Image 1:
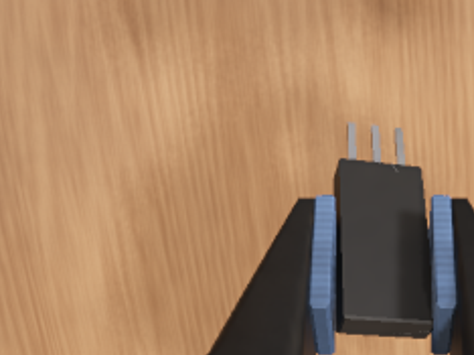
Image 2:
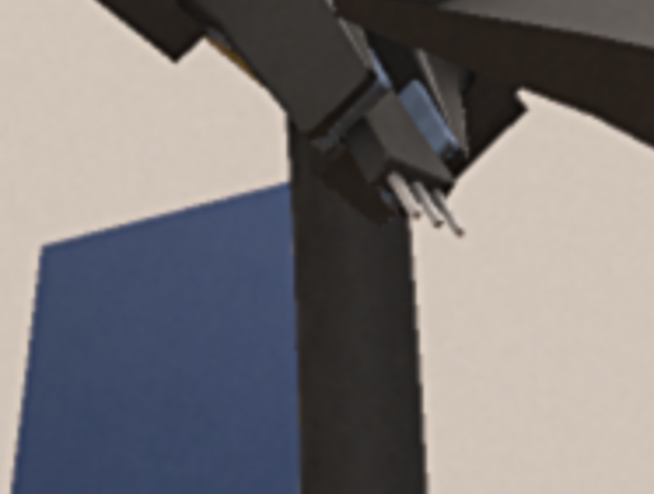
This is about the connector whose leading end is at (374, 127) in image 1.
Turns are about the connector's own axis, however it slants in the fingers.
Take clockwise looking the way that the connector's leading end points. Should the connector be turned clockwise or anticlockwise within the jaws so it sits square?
anticlockwise
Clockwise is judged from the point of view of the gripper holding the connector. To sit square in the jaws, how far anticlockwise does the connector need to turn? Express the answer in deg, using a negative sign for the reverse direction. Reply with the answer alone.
+13
